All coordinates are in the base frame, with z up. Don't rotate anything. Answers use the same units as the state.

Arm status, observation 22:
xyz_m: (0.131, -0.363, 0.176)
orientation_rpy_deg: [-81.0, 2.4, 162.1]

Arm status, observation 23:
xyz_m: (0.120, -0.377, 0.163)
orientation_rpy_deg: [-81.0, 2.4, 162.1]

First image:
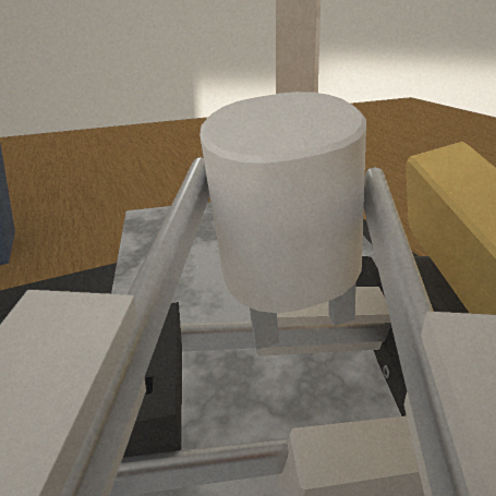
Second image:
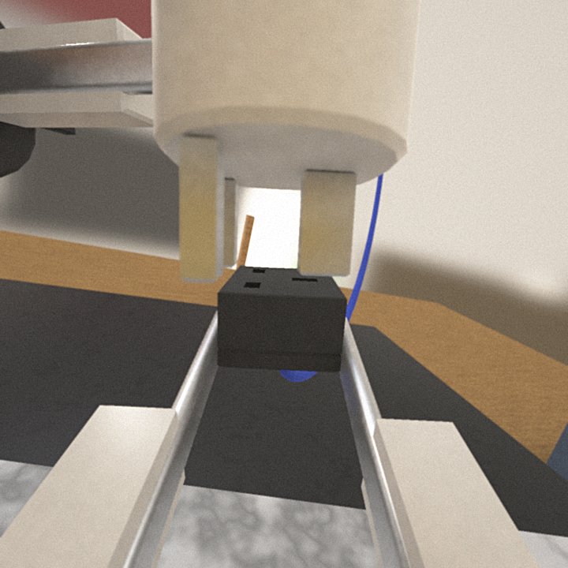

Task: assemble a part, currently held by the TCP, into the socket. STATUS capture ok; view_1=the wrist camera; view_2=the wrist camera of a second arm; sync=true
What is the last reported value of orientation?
[-81.0, 2.4, 162.1]

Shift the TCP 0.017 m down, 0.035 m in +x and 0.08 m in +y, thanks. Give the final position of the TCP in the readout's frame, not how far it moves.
(0.155, -0.297, 0.146)
